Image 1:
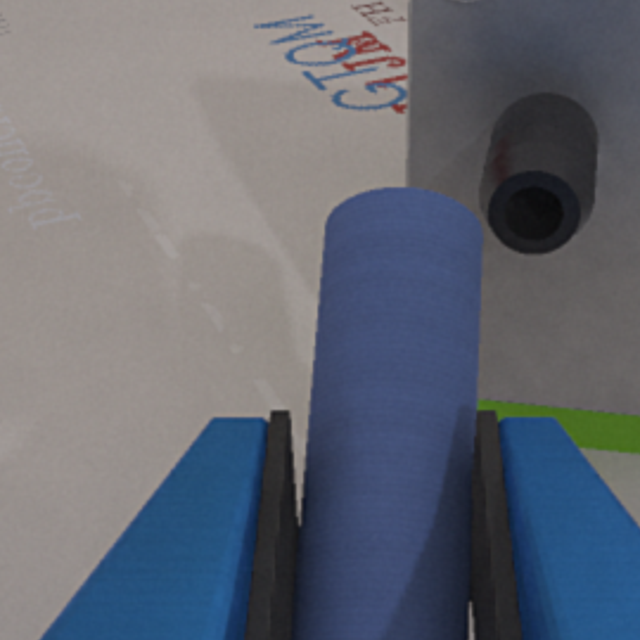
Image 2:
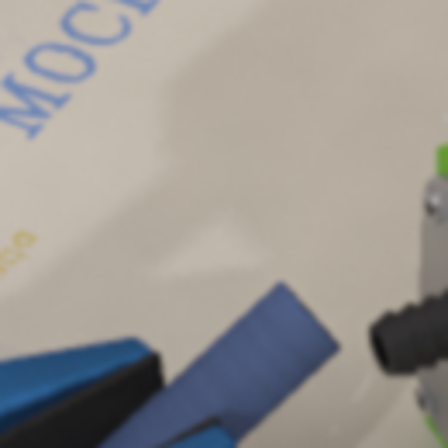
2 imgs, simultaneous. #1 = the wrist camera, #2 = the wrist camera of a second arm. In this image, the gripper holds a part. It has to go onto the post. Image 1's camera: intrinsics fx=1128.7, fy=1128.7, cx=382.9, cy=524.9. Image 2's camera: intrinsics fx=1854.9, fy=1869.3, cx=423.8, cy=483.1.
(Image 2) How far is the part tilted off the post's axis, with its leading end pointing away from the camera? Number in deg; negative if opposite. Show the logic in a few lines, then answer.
If it were straight, the part would be seen about 73° from end-on
It's seen about 92° from end-on
Its back end leans 92 - 73 = 19° away from the camera, so its leading end points toward the camera
Answer: -19

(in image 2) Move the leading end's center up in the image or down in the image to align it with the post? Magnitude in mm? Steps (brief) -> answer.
Leading end at [311, 313], post at [380, 351]
Gap along the axis ≈ 6.0 mm
Pushed straight on, it lands at [347, 300]
Its miss has a component of 58.9 px up in the image
Scale that way ≈ 6.71 px/mm
Offset = 58.9 / 6.71 = 8.8 mm
Answer: 8.8 mm down

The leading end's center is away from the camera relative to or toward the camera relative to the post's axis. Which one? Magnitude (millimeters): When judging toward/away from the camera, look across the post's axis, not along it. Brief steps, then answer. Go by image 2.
Image 2: leading end at [311, 313], post at [380, 351]
Image 1: leading end at [404, 231], post at [533, 214]
Let g be the gap along the axis, d the offset away from image 2's camera, and s the offset downward in image 2
s ≈ -8.8 mm
In image 2 it looks 7.7 mm out along the axis: 0.95 g + 0.32 d + 0.01 s = 7.7
In image 1 it looks -11.0 mm across the axis (right is positive): -0.6 d + 0.8 s = -11.0
Solving: g = 6.0 mm, d = 6.6 mm
Answer: 6.6 mm away

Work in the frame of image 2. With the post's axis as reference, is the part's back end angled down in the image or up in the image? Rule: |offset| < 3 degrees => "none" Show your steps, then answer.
Leading end at [311, 313]
20 mm back along its center line: [214, 403]
If it were straight, that would be at [190, 359]
The difference has a component of 50.0 px down in the image
At about 6.76 px/mm, that's 50.0 / 6.76 = 7.4 mm
Its back end leans asin(7.4 / 20) = 22° that way, so its leading end points up in the image
Answer: down
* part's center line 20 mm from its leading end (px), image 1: [391, 443]
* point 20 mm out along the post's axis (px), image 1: [514, 338]
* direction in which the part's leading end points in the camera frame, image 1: [0.06, -0.95, 0.31]
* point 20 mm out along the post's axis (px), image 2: [259, 397]
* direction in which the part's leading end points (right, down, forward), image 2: [0.74, -0.67, -0.05]
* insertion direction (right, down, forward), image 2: [0.88, -0.36, 0.31]
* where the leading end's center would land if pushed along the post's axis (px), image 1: [414, 199]
